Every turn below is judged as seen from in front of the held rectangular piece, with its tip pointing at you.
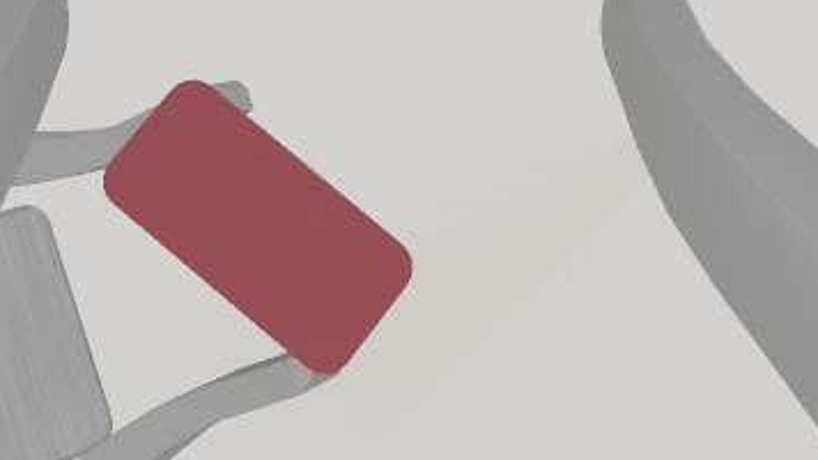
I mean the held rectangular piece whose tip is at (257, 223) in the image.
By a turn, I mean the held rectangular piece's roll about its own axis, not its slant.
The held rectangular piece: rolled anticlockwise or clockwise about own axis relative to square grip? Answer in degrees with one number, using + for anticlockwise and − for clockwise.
31
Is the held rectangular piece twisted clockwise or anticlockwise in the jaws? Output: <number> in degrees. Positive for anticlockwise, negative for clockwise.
31
